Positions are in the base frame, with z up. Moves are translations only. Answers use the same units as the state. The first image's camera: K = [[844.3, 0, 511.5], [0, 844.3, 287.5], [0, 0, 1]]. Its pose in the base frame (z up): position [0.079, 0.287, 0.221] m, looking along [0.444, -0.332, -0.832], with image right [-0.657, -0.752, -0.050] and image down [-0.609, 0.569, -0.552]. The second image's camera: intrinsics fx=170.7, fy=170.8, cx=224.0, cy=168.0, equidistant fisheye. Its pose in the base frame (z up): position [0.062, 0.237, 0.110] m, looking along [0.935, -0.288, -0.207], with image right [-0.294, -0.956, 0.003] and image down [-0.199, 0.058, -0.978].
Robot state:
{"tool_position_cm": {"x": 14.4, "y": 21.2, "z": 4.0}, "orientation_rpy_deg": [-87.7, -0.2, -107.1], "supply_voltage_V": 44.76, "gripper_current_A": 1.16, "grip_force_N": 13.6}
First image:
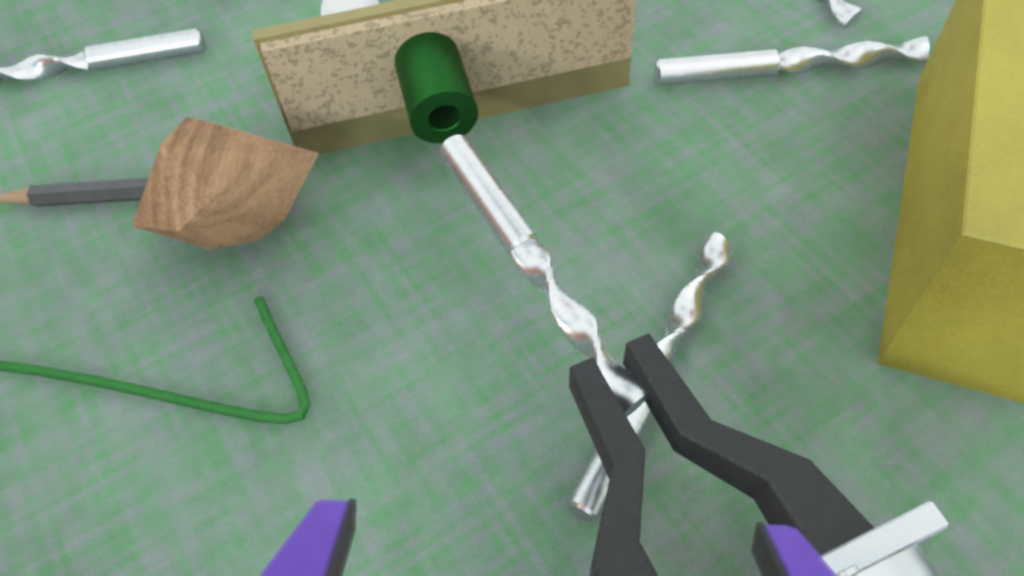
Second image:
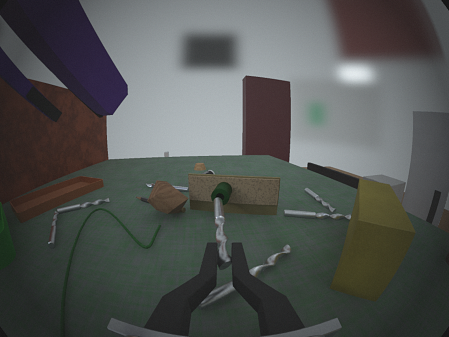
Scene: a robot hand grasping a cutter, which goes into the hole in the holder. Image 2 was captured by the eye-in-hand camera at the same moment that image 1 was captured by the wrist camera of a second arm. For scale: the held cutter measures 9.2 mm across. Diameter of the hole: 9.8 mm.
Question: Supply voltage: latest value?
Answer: 44.76 V
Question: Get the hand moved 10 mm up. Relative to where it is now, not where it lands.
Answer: {"x": 0.0, "y": 0.0, "z": 1.0}
